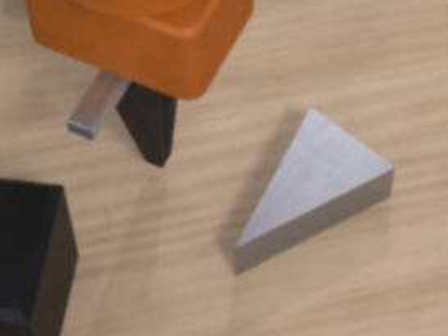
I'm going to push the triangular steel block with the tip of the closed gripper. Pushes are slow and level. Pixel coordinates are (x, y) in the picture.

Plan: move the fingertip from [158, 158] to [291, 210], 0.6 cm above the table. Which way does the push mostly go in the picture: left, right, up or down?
right

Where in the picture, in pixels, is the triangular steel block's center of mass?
[313, 188]

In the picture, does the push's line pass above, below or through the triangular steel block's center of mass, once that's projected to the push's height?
Below it

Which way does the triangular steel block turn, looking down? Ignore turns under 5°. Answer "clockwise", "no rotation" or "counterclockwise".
counterclockwise
